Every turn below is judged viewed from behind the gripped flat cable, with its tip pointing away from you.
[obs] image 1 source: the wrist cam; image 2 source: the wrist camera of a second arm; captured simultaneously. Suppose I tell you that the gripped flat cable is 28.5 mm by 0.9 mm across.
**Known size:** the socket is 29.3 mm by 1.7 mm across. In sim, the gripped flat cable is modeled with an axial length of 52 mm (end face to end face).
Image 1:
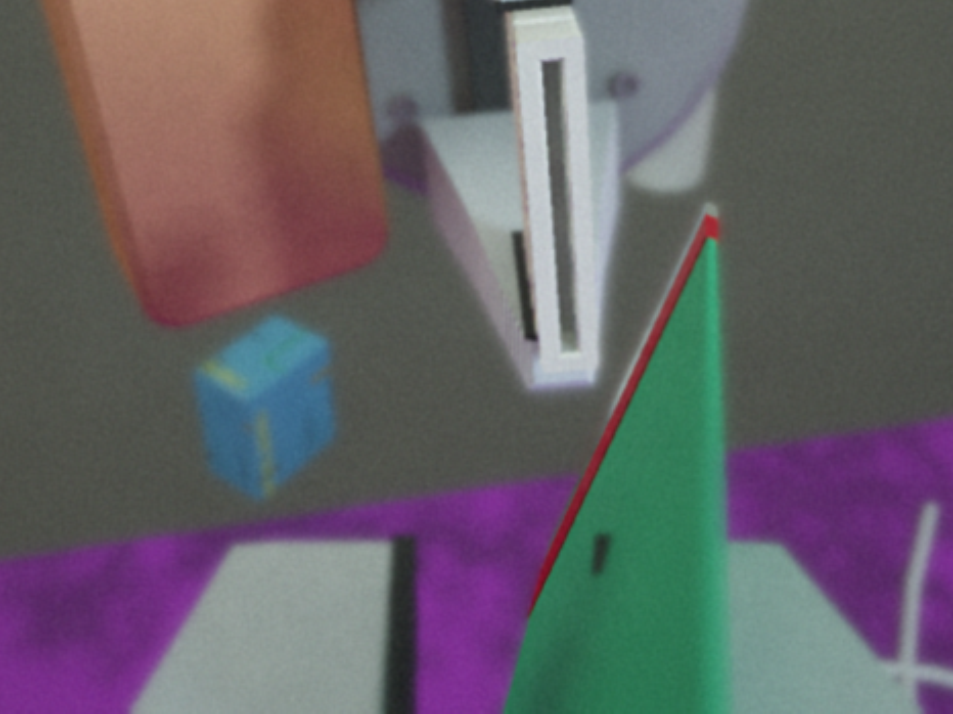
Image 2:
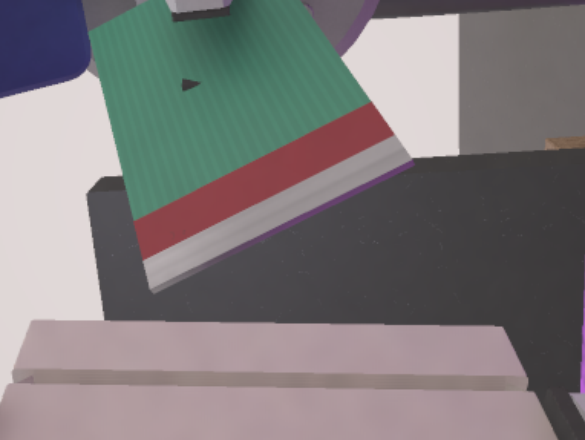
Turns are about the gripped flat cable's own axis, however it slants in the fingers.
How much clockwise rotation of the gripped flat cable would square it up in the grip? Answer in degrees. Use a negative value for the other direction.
-20
